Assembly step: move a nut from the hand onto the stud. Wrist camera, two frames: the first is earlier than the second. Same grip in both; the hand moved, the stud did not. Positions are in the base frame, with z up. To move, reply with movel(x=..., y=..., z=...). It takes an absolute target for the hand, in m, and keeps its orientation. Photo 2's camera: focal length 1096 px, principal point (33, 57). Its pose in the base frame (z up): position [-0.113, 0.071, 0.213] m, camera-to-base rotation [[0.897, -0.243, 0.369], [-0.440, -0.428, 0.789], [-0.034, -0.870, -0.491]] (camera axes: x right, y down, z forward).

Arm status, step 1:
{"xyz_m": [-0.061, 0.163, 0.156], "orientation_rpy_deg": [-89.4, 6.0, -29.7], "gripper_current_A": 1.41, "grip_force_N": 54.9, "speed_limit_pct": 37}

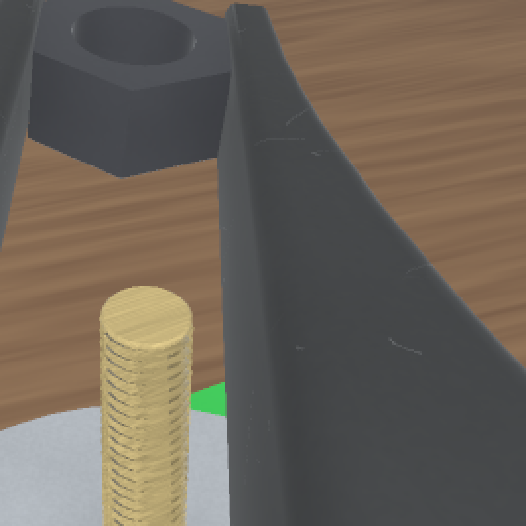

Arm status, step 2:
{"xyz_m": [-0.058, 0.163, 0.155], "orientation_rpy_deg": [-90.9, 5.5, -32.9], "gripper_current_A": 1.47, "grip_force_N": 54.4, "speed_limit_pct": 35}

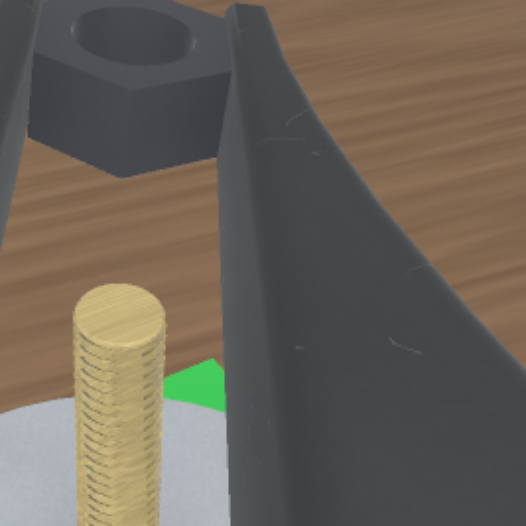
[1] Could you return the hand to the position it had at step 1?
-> movel(x=-0.061, y=0.163, z=0.156)
